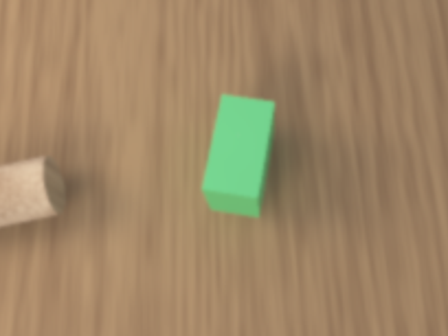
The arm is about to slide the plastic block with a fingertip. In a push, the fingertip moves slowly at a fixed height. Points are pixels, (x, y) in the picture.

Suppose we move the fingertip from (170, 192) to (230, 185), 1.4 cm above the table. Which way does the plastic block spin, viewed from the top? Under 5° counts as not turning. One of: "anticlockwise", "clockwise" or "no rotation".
anticlockwise

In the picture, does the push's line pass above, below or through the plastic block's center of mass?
Below it

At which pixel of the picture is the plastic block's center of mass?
(241, 158)

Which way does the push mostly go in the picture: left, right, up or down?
right
